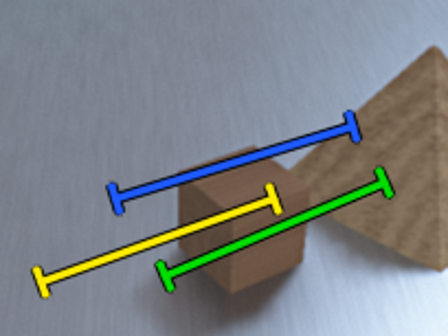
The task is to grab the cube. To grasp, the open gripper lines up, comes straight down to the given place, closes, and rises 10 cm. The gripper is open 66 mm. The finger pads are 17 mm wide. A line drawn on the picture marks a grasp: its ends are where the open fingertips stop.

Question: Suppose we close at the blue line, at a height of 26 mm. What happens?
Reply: The fingers miss it, and close on air.
